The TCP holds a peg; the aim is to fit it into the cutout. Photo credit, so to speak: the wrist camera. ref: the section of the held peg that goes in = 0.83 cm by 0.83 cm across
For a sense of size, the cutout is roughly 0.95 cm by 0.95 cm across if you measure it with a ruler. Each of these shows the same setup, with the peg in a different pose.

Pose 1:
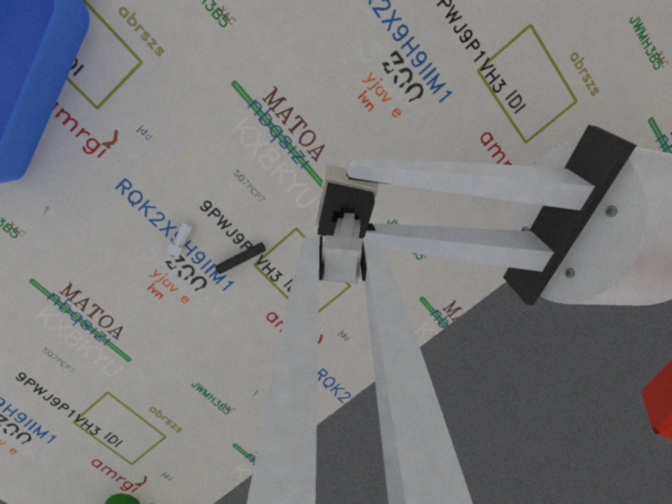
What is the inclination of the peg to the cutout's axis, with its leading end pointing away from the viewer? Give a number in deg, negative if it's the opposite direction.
4
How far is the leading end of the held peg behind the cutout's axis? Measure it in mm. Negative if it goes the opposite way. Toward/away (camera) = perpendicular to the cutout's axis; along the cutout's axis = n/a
-0.3
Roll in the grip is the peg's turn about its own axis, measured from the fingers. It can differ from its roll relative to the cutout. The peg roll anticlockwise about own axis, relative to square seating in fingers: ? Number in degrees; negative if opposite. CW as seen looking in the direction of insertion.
0
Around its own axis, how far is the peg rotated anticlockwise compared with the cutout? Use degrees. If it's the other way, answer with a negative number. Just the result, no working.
10
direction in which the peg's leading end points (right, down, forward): [0.11, -0.49, 0.86]

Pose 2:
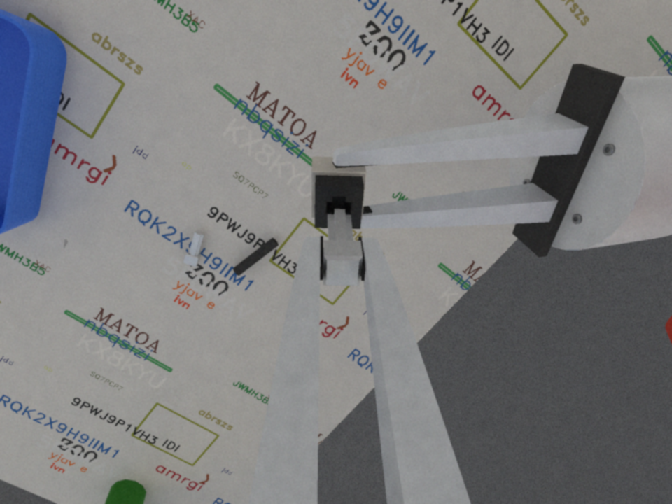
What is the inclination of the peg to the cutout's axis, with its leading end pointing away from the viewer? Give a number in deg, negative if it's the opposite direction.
0
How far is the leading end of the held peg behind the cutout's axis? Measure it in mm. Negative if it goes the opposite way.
0.0
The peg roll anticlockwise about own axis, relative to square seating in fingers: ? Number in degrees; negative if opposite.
0
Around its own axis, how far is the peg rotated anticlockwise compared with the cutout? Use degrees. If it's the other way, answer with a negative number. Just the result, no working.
0
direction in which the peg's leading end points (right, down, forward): [-0.03, -0.60, 0.80]

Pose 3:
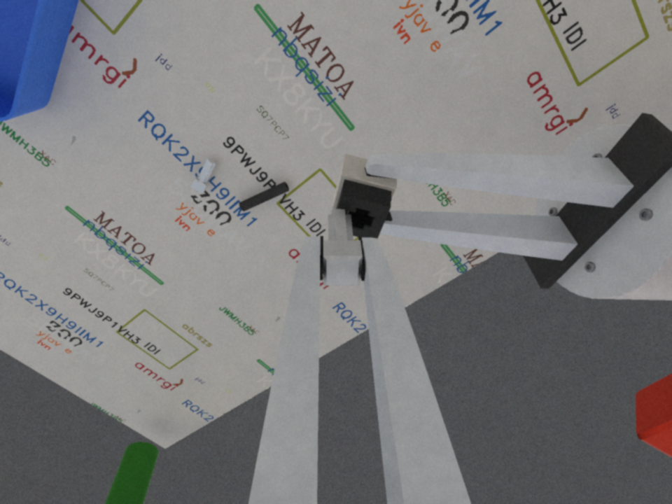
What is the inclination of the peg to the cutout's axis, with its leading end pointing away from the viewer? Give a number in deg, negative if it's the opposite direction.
11
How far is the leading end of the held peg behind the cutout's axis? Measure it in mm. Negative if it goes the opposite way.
-1.2
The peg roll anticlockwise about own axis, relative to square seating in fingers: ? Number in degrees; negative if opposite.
1
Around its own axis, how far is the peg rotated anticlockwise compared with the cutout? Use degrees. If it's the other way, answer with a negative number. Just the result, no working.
12
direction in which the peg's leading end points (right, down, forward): [-0.03, -0.60, 0.80]

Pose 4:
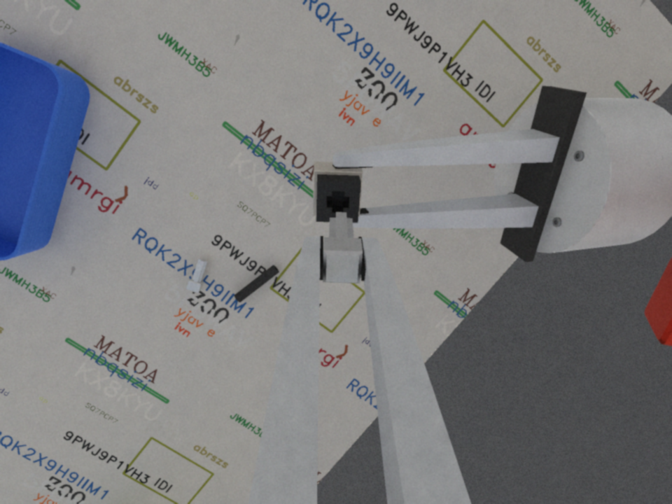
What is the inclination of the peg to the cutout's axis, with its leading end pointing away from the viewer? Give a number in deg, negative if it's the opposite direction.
-2
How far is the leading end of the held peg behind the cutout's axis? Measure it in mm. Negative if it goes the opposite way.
-1.7
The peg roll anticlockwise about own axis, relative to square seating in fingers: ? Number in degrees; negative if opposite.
0
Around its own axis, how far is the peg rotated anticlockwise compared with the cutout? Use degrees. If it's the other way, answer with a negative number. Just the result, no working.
0
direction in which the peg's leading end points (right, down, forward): [-0.01, -0.52, 0.86]

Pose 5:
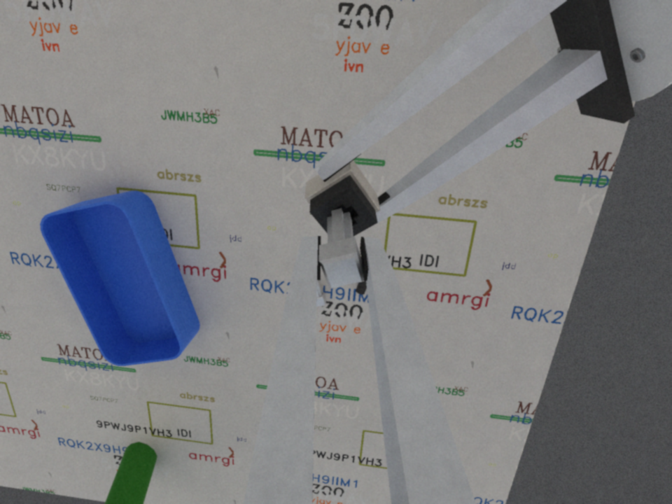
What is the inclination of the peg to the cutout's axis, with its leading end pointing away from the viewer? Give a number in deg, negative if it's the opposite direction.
0
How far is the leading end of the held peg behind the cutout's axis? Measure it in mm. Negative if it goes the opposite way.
-0.3
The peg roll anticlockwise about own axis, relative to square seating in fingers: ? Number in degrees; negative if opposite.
18
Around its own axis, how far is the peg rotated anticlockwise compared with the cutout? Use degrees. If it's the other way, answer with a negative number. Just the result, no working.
-19
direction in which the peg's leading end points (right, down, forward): [-0.03, -0.60, 0.80]

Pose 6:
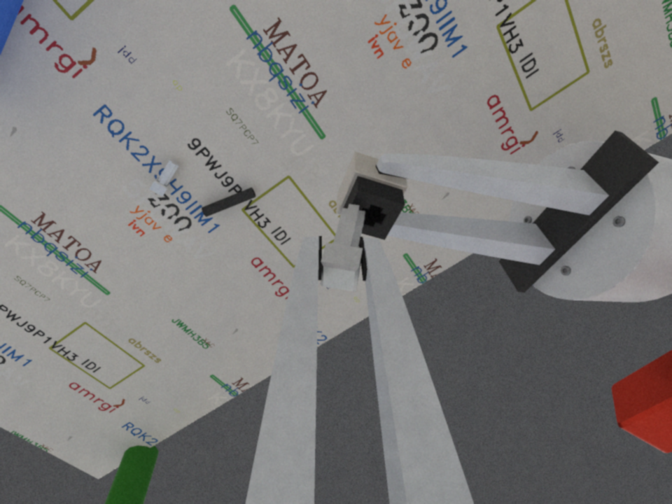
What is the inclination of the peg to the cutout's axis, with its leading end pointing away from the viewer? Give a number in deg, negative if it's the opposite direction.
-2
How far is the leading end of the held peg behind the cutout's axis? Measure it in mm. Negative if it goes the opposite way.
-3.7
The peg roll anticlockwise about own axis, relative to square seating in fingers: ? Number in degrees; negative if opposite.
0
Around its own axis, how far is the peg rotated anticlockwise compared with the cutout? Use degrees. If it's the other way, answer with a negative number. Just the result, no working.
17
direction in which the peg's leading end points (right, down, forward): [0.17, -0.72, 0.68]
